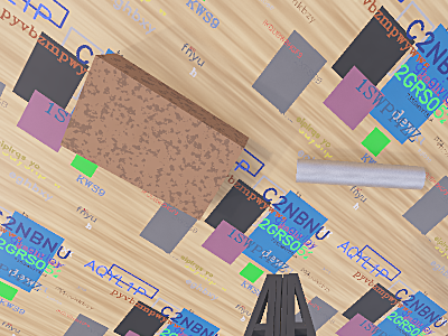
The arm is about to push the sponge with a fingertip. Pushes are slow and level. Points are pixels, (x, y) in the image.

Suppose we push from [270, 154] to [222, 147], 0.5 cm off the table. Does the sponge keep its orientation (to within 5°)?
Yes.
